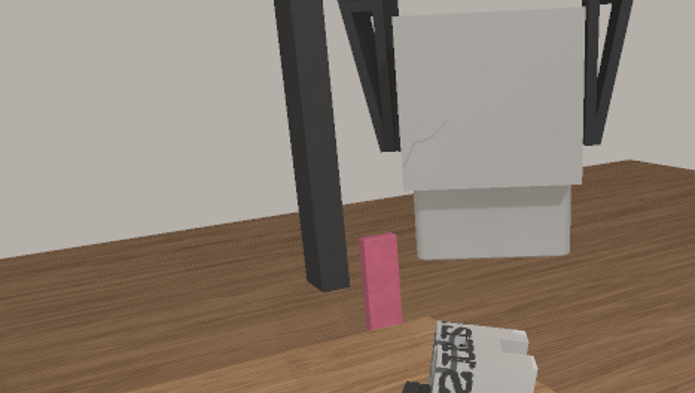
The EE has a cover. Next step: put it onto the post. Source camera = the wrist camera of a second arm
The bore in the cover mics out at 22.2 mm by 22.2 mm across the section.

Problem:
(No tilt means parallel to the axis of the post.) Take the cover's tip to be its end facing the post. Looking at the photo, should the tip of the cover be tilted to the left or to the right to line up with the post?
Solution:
To the left.
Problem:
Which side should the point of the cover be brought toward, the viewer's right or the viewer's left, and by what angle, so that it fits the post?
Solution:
The viewer's left, 10°
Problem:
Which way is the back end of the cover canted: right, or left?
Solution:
It's canted left.
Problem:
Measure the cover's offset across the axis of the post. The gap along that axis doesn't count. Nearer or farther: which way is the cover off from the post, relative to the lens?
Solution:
Farther
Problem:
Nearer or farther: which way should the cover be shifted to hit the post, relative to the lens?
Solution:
Nearer
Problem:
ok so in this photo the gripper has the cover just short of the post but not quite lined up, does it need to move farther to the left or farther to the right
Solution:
farther to the right
